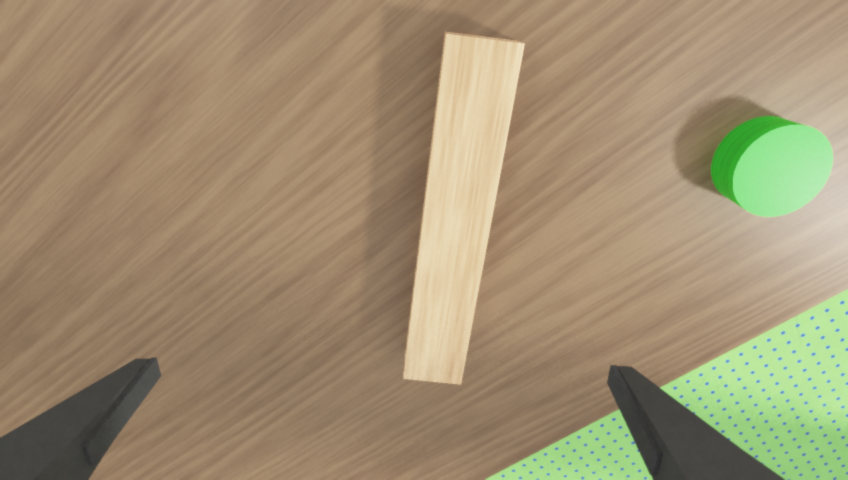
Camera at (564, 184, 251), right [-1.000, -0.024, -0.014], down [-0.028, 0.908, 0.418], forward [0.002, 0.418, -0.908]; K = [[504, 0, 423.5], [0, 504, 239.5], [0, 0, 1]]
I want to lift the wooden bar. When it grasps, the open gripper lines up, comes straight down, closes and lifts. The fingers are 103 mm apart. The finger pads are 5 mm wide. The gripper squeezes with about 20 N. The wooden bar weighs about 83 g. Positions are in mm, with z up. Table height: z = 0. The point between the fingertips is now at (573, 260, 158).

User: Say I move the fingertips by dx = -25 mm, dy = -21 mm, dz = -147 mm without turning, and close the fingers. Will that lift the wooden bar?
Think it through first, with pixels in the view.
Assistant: Open fingertips: (353, 132) and (570, 135)
Their height above the table: 11 mm
Way in: clear.
The fingers overlap it by 12 mm from their tips.
Width at the pads: 33 mm
Once gripped, the pads press on it about 5° from head-on.
Weight: about 83 g
Center of mass: (453, 227), 49 mm horizontally from the middle of where it's gripped
The pads can hold that.
Answer: Yes.

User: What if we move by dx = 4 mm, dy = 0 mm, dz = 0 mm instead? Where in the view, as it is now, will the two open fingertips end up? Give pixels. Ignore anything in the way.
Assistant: (141, 365) and (590, 372)

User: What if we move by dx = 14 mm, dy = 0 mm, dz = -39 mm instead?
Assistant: (178, 281) and (520, 286)

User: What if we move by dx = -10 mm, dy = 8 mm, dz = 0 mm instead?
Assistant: (209, 394) and (646, 401)

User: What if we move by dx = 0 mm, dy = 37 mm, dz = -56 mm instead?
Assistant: (255, 347) and (540, 352)

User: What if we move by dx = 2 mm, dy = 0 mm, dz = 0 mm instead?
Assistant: (152, 366) and (600, 373)

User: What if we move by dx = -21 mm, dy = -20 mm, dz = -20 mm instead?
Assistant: (265, 252) and (680, 258)
